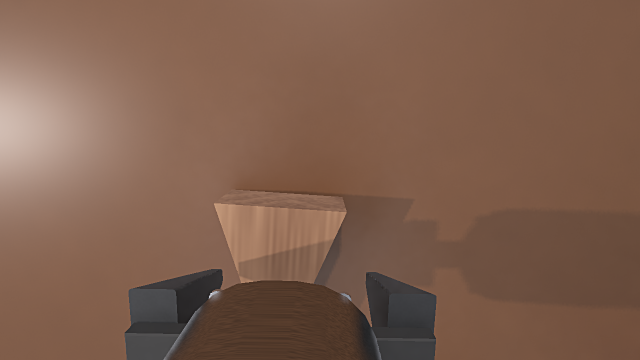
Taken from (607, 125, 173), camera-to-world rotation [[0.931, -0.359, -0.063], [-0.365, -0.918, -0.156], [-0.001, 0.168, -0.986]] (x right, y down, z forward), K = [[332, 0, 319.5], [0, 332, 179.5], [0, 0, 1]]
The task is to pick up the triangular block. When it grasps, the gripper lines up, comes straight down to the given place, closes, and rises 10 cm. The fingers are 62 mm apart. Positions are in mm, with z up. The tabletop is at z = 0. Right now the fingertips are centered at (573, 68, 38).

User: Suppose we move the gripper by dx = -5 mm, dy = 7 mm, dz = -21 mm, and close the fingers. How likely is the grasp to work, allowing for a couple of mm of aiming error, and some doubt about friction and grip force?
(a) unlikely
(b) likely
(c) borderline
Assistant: b
